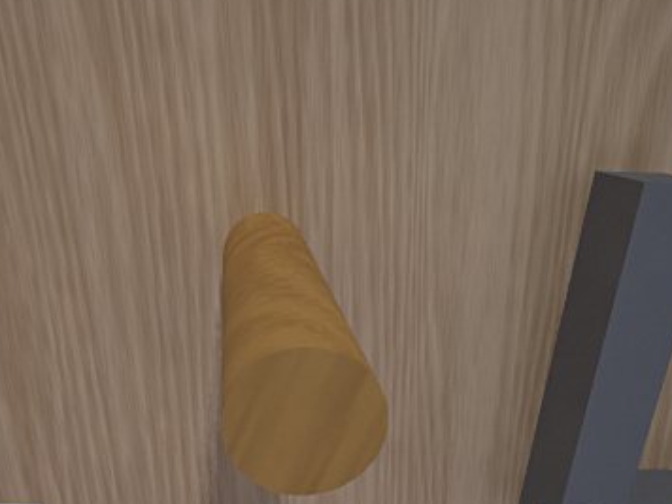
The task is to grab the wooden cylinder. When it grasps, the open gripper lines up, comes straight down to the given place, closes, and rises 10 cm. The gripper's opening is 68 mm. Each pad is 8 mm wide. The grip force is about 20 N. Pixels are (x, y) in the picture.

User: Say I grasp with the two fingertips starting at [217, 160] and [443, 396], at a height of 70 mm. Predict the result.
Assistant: A finger catches its edge, and pushes it aside.
